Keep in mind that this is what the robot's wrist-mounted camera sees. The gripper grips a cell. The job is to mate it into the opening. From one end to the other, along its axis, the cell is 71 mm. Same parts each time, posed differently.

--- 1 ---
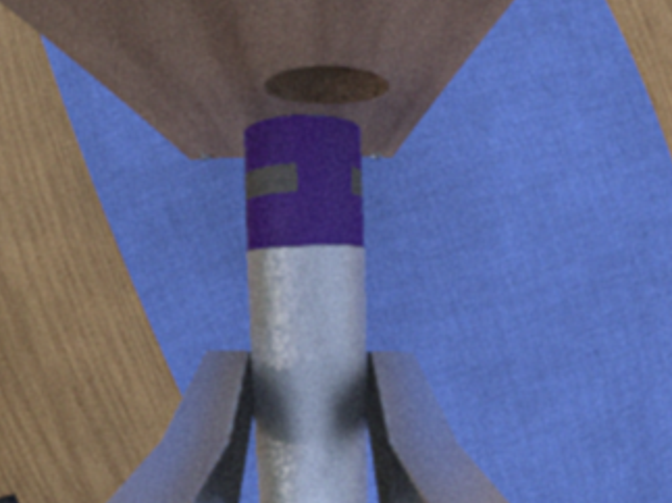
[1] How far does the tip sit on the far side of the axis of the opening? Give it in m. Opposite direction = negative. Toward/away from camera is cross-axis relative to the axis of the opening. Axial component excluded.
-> 0.0025
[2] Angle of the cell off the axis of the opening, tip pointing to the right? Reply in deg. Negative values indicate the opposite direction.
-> -1.7
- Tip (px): (302, 129)
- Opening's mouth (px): (326, 86)
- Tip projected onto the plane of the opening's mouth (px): (302, 91)

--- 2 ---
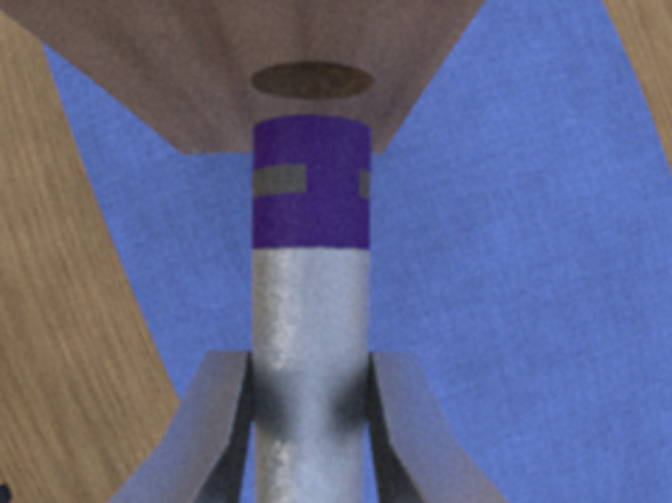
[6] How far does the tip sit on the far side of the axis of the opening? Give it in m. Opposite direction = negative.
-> 0.0000
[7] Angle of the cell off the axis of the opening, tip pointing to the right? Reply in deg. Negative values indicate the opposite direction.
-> 0.0
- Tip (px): (311, 128)
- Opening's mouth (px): (312, 82)
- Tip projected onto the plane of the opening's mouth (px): (312, 82)

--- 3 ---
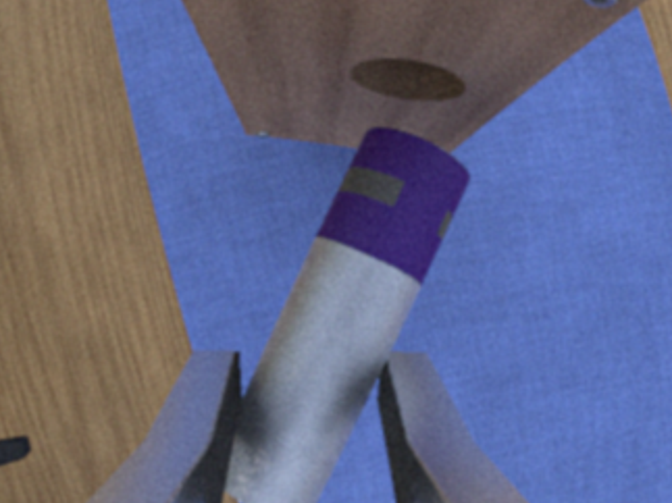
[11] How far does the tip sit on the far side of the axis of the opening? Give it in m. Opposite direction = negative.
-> -0.0018
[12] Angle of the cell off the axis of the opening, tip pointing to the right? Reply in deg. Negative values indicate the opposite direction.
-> 16.6
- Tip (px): (418, 154)
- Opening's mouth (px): (407, 81)
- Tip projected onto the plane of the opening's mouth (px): (427, 80)

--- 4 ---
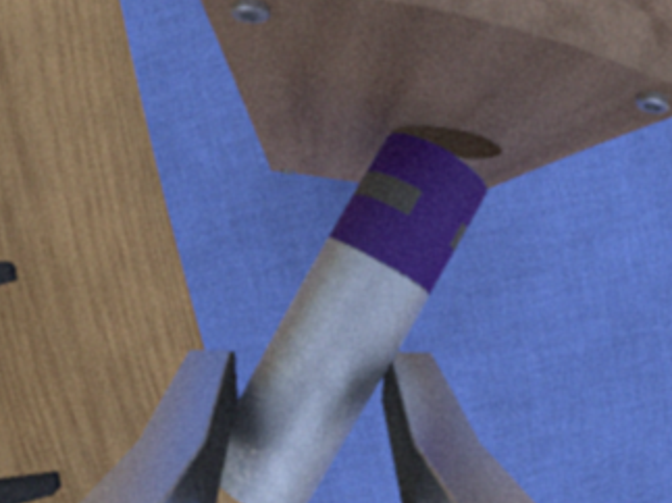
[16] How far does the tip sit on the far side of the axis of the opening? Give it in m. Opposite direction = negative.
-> -0.0056
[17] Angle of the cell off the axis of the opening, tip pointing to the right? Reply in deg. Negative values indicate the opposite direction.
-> 20.6
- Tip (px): (437, 163)
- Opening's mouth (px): (444, 143)
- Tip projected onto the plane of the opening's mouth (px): (441, 135)

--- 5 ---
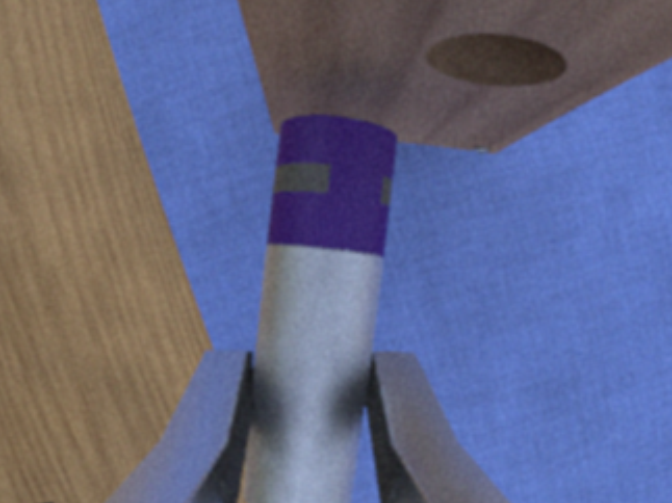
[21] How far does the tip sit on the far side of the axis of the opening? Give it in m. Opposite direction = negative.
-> 0.0139
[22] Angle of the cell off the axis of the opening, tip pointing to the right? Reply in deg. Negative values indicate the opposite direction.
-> 3.2
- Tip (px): (339, 130)
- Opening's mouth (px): (496, 62)
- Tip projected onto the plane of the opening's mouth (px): (341, 80)

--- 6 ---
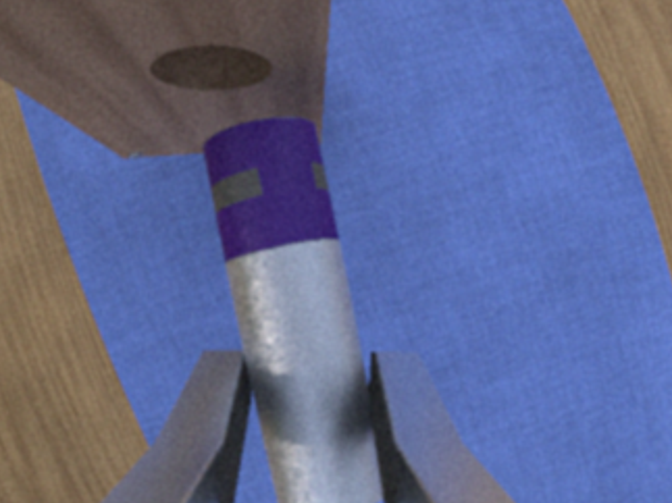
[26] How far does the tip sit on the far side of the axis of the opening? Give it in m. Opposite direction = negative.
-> 0.0027
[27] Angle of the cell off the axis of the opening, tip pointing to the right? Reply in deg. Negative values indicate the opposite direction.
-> -11.5
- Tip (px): (258, 136)
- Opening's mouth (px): (211, 69)
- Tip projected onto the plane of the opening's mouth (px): (260, 75)
